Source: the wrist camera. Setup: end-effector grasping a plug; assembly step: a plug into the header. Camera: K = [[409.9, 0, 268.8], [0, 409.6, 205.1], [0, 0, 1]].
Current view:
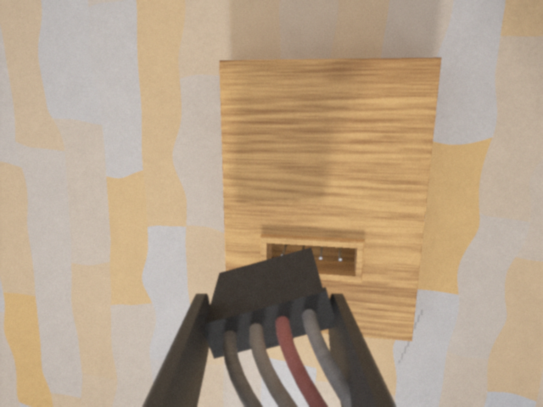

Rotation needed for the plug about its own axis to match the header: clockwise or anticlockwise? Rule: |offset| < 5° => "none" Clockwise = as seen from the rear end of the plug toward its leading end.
clockwise
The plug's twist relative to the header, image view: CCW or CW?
CCW
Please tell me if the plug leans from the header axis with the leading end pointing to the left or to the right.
left
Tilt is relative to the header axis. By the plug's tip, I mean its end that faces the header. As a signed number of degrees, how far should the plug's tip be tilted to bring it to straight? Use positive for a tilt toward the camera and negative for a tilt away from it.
+2°
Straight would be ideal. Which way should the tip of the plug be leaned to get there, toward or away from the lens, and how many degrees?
Toward the lens, 2°
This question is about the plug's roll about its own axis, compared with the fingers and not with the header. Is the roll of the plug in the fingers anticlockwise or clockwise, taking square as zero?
anticlockwise
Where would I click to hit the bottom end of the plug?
(269, 273)
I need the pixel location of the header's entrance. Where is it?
(310, 259)
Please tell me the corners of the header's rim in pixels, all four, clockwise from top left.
(266, 243), (357, 248), (355, 276), (266, 270)
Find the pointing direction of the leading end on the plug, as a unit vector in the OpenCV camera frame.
[0.00, -0.26, 0.97]
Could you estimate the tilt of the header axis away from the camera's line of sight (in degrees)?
23°
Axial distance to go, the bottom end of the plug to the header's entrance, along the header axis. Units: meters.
0.0120 m
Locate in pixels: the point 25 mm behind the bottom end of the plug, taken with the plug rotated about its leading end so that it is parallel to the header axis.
(251, 319)
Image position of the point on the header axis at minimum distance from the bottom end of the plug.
(307, 276)
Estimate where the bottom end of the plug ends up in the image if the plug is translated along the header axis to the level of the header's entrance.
(275, 257)
